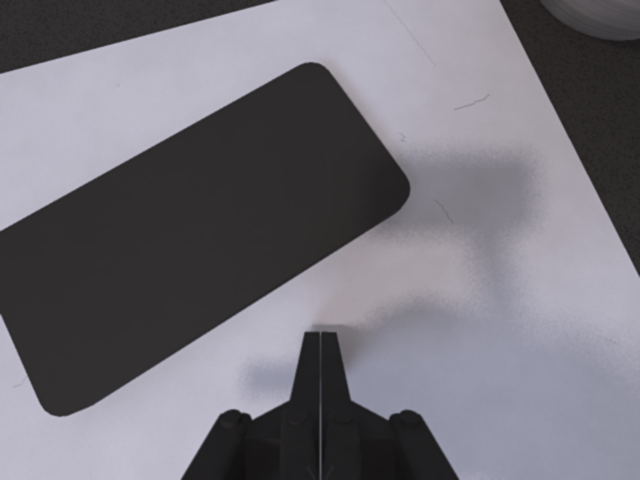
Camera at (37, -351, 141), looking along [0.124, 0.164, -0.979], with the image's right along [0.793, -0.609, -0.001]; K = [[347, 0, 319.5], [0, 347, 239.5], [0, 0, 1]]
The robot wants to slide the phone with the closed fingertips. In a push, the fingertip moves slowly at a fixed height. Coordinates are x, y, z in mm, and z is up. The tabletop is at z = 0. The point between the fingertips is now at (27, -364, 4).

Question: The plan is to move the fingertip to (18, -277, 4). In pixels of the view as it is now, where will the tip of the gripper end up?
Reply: (176, 197)

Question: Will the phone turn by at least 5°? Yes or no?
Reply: No
